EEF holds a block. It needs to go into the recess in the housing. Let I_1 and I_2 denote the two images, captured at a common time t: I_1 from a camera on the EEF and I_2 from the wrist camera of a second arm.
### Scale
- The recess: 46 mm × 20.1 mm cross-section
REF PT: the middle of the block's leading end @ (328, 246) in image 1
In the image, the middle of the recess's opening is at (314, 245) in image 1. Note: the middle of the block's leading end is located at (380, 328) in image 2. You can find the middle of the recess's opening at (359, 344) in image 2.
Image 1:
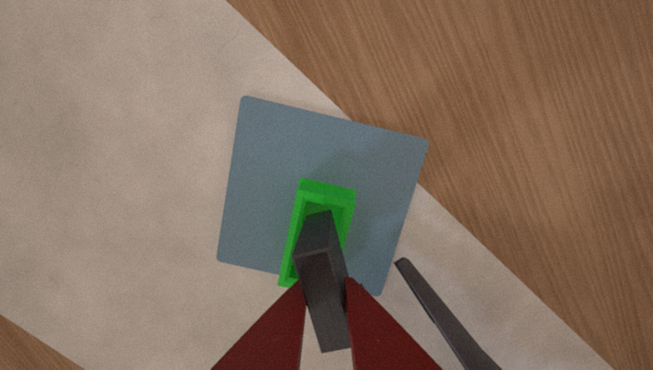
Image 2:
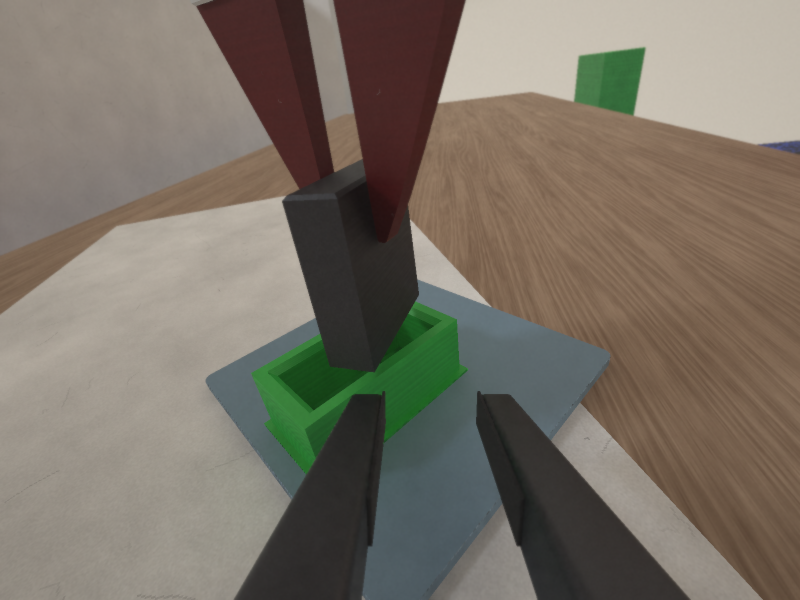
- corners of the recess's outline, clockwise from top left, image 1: (305, 201), (343, 210), (323, 287), (288, 279)
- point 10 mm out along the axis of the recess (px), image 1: (313, 254)
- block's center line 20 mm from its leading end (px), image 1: (327, 267)
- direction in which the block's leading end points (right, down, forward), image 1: [0.04, -0.19, 0.98]
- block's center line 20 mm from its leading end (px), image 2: (368, 266)
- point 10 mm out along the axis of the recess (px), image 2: (352, 317)
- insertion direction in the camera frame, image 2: [0.11, 0.85, 0.51]
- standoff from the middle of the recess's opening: 6 mm
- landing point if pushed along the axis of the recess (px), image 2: (383, 345)
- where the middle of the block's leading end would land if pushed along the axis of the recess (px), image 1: (328, 241)
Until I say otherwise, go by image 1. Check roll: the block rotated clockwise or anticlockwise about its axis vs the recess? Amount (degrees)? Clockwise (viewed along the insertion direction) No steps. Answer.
28° anticlockwise
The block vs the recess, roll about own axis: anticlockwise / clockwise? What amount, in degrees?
28° anticlockwise
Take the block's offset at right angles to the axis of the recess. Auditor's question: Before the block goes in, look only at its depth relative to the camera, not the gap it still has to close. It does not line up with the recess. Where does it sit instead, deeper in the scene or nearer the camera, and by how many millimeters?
Nearer the camera, 3 mm
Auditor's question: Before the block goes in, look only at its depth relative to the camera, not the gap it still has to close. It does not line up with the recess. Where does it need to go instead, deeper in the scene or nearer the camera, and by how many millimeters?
Deeper in the scene, 3 mm
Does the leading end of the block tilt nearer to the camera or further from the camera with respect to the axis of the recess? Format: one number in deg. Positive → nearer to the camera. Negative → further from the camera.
-1
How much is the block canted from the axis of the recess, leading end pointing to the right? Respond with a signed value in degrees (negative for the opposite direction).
1
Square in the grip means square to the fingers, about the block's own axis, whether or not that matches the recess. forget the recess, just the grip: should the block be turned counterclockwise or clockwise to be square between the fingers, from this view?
clockwise
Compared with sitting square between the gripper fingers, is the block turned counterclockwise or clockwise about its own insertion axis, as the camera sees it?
Counterclockwise
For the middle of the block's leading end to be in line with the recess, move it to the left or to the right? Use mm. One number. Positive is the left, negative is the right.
7
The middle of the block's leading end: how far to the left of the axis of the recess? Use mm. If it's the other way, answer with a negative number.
-7
